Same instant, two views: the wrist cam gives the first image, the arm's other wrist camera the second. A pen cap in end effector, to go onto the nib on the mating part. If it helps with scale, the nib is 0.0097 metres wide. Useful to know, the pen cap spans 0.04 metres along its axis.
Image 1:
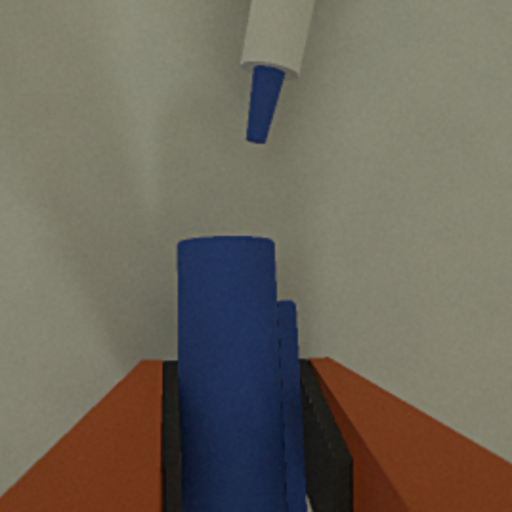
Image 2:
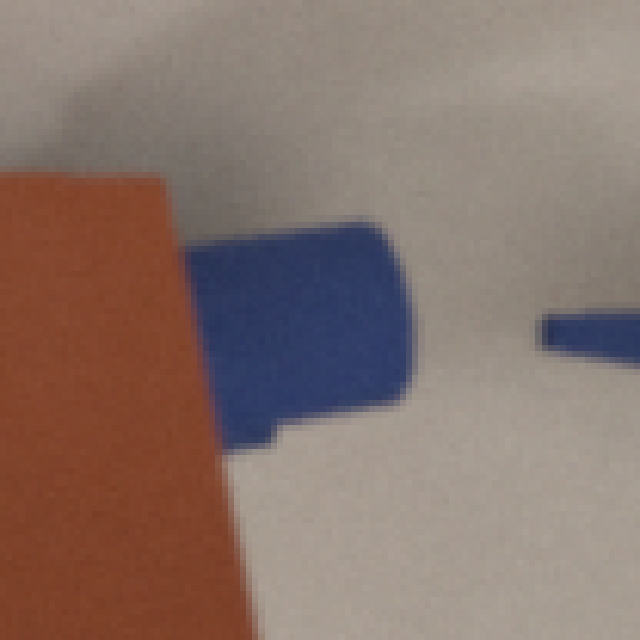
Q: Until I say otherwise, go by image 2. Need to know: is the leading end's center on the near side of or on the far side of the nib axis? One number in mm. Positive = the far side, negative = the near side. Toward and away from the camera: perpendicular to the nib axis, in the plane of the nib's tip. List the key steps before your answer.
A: Image 2: leading end at (380, 311), nib at (547, 332)
Image 1: leading end at (225, 241), nib at (255, 141)
Let g be the gap along the axis, d the offset away from image 2's camera, and s the offset downward in image 2
s ≈ -0.6 mm
In image 2 it looks 11.9 mm out along the axis: 0.87 g + 0.49 d = 11.9
In image 1 it looks -1.4 mm across the axis (right is positive): 0.46 d + 0.89 s = -1.4
Solving: g = 14.7 mm, d = -1.9 mm
Final answer: -1.9
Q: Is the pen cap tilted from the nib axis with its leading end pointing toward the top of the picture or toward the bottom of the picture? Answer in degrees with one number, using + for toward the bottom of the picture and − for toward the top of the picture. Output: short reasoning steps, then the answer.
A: Leading end at (380, 311)
10 mm back along its center line: (248, 333)
If it were straight, that would be at (249, 301)
The difference has a component of 32.2 px toward the bottom of the picture
At about 14.34 px/mm, that's 32.2 / 14.34 = 2.2 mm
Its rear end leans asin(2.2 / 10) = 13° that way, so its leading end points toward the top of the picture
Final answer: -13
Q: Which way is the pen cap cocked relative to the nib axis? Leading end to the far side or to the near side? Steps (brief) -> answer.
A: If it were straight, the pen cap would be seen about 66° from end-on
It's seen about 70° from end-on
Its rear end leans 70 - 66 = 4° to the far side, so its leading end points to the near side
Final answer: Near side
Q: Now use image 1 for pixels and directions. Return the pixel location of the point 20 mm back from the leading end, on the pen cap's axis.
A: (229, 399)
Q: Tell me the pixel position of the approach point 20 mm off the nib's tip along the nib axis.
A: (228, 282)
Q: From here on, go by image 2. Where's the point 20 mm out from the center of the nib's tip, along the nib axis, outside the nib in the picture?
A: (302, 313)
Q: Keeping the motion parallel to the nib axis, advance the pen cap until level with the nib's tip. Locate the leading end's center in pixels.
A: (560, 325)
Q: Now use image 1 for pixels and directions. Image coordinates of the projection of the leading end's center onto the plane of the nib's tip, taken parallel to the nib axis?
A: (246, 137)
